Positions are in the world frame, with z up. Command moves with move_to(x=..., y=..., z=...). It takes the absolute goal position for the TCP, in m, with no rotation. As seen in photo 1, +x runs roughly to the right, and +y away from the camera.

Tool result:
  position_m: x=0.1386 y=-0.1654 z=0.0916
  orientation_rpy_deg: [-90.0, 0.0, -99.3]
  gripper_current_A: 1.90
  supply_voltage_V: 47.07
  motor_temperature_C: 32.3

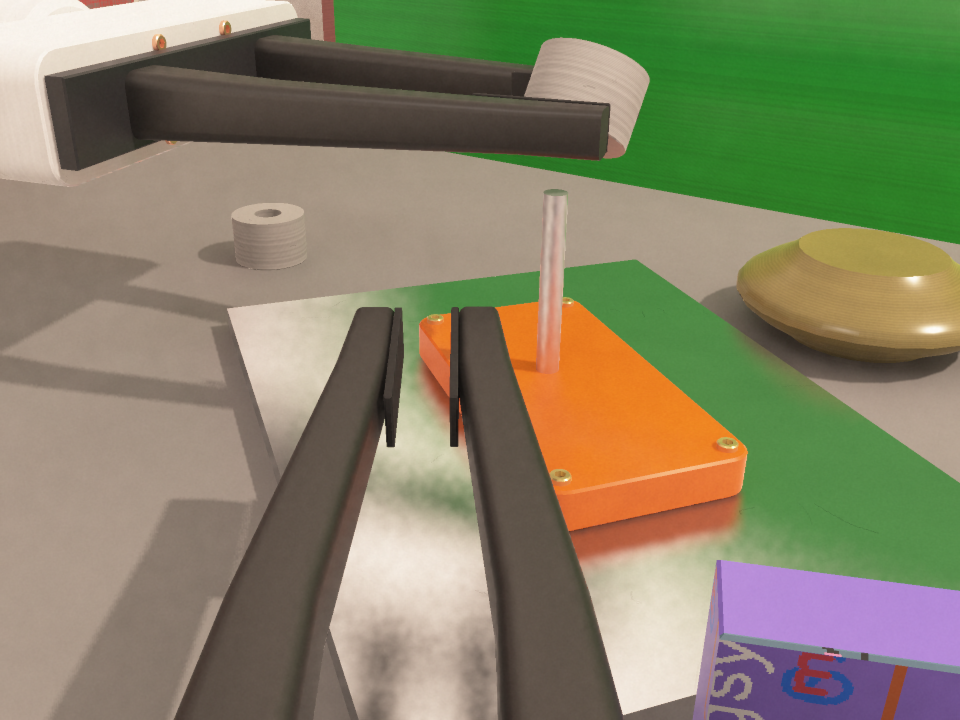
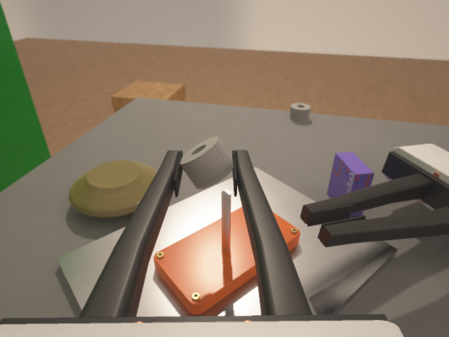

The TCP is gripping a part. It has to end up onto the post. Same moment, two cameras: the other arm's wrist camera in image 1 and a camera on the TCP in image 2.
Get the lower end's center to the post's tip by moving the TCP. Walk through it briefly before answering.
Now at x=0.1386 y=-0.1654 z=0.0916
Move by x=-0.0026 y=-0.0070 z=-0.0136
x: 0.1386 - 0.0026 = 0.1360
y: -0.1654 - 0.0070 = -0.1724
z: 0.0916 - 0.0136 = 0.0780
=> move_to(x=0.1360, y=-0.1724, z=0.0780)
